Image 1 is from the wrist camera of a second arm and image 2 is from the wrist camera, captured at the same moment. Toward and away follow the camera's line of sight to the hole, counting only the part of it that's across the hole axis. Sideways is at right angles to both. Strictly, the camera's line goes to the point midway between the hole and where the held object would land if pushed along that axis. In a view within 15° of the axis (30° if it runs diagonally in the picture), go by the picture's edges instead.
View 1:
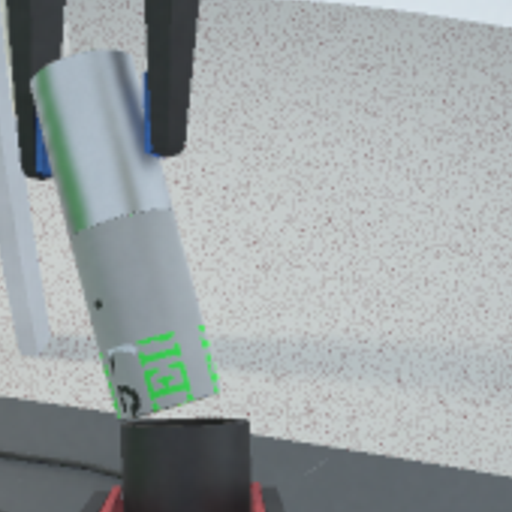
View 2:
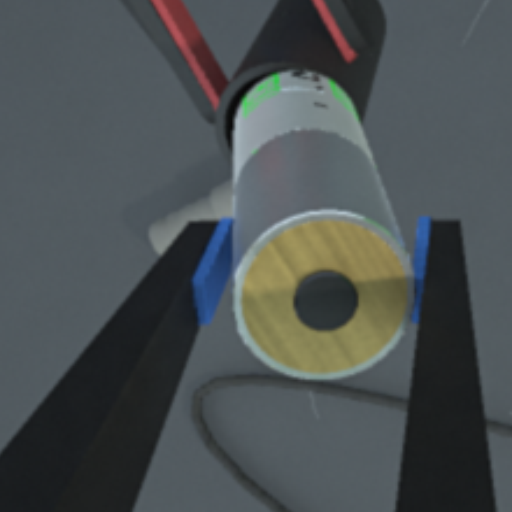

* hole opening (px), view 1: [184, 422]
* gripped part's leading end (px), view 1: [170, 406]
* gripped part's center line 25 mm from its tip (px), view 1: [136, 281]
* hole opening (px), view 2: [286, 130]
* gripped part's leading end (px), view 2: [296, 129]
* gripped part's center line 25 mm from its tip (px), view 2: [304, 175]
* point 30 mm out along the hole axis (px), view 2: [253, 207]
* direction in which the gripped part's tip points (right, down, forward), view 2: [-0.19, -0.28, 0.94]
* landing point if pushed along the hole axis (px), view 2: [299, 122]
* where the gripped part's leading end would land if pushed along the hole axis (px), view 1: [170, 422]

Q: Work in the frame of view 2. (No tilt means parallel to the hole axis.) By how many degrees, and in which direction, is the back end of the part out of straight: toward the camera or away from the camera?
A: 11°, toward the camera

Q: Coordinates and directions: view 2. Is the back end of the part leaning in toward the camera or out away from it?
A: toward

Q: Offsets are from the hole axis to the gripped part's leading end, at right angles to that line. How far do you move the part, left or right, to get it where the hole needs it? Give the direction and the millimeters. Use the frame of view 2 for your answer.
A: 1.6 mm left

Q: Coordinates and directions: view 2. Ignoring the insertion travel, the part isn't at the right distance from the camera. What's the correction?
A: Move it farther from the camera.

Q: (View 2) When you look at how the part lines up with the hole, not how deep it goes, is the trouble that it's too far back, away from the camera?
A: No

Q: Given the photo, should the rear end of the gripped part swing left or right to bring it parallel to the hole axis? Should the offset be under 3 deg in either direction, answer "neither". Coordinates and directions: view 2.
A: left

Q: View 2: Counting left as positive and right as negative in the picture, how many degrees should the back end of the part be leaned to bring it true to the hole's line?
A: 8°
